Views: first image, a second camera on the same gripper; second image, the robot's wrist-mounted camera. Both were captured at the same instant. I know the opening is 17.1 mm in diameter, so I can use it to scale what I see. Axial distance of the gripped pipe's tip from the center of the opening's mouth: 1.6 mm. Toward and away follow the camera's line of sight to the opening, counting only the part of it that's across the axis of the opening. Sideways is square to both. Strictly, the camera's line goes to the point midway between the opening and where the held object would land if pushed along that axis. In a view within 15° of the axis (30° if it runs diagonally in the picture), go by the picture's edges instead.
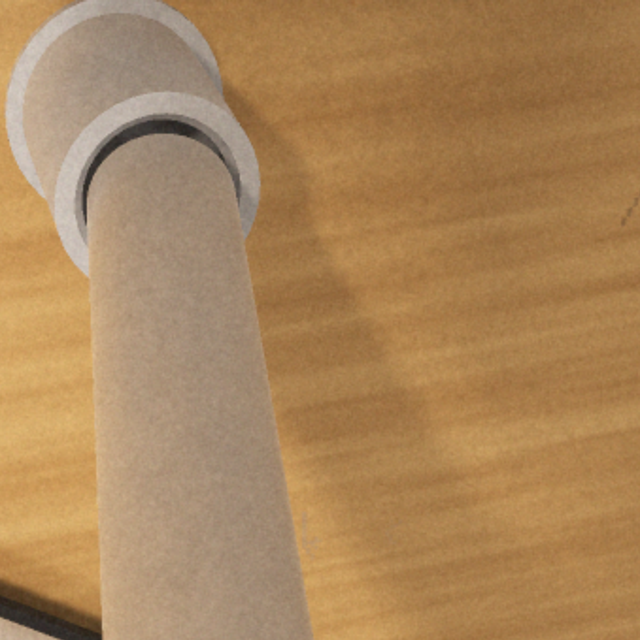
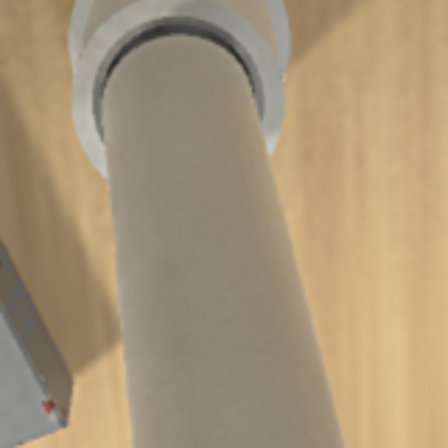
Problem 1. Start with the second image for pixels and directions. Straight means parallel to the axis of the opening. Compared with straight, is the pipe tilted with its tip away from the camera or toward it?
It's tilted with its tip toward the camera.
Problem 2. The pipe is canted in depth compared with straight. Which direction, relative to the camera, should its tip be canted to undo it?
Away from the camera
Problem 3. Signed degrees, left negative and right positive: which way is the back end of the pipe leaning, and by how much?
+5°
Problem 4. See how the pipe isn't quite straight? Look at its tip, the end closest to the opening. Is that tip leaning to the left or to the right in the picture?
Left
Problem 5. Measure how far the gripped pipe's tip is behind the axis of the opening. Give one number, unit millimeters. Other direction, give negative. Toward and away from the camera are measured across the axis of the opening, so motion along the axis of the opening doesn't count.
0.0
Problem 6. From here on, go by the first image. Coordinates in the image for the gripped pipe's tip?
(161, 206)
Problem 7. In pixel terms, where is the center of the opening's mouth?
(158, 200)
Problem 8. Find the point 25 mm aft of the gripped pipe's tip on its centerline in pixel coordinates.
(175, 335)
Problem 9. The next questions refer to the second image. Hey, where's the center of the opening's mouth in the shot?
(178, 104)
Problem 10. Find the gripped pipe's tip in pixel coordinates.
(178, 109)
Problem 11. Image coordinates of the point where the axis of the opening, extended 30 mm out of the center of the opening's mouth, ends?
(176, 197)
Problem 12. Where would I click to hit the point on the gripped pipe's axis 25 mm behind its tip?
(198, 223)
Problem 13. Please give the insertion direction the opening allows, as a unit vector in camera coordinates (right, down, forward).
[-0.02, -0.53, 0.85]
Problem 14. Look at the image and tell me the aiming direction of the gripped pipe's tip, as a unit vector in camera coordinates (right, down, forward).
[-0.10, -0.66, 0.75]
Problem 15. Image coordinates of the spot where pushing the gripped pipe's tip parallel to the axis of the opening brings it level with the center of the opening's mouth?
(178, 104)
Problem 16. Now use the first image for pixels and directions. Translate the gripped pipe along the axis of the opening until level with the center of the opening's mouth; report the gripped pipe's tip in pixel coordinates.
(158, 200)
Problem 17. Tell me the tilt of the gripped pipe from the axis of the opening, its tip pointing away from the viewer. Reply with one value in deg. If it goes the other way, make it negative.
-1
